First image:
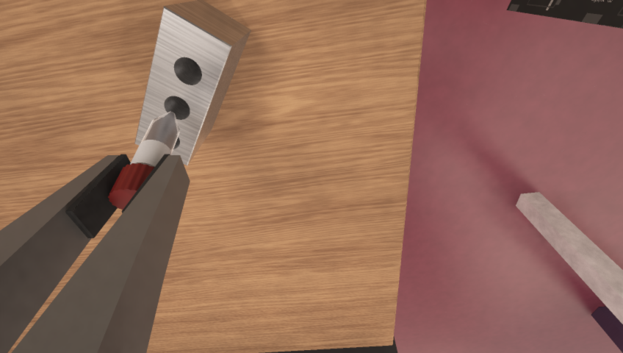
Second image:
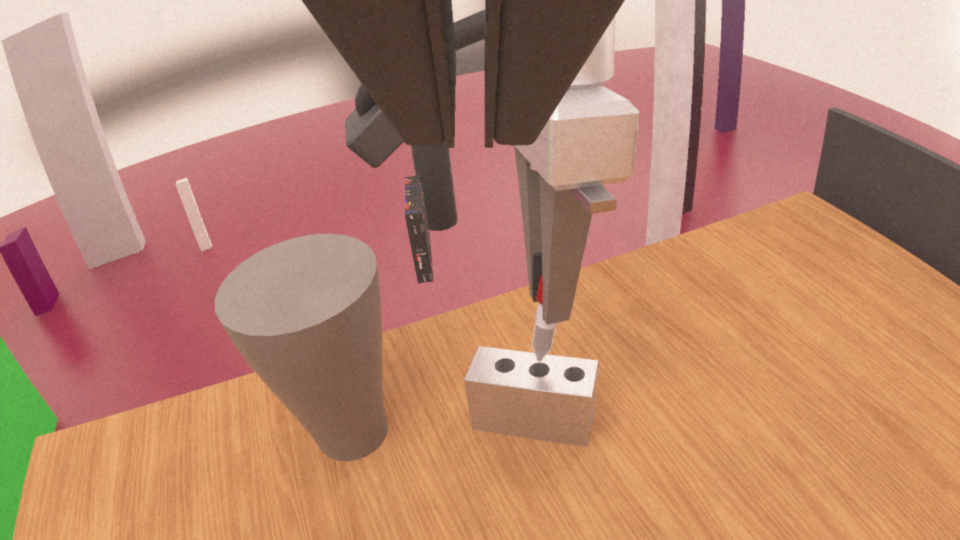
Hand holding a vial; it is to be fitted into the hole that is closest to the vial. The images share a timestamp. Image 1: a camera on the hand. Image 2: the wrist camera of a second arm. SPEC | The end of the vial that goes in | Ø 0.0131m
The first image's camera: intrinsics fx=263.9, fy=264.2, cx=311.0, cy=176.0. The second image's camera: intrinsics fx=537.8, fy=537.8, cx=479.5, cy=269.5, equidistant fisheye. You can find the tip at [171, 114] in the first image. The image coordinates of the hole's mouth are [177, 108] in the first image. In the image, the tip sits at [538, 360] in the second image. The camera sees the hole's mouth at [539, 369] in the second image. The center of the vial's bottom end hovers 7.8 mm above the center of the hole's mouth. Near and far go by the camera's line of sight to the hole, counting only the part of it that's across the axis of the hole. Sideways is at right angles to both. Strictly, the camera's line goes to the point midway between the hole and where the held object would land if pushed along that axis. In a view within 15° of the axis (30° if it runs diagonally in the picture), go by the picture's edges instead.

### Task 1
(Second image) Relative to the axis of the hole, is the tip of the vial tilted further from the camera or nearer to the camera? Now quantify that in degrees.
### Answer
8° nearer
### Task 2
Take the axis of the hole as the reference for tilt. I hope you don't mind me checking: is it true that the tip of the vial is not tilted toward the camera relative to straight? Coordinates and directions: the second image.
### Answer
No
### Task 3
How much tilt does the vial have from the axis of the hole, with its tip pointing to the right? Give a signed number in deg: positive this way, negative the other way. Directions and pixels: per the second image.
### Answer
-10
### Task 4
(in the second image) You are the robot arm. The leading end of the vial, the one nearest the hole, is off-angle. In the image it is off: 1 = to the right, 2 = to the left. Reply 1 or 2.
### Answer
2
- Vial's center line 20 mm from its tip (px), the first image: [160, 138]
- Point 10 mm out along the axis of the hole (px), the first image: [169, 115]
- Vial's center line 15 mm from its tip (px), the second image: [542, 341]
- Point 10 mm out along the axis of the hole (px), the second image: [538, 358]
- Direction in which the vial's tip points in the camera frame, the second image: [-0.09, 0.89, 0.45]
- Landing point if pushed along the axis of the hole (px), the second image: [539, 369]
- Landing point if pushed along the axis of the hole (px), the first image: [177, 108]
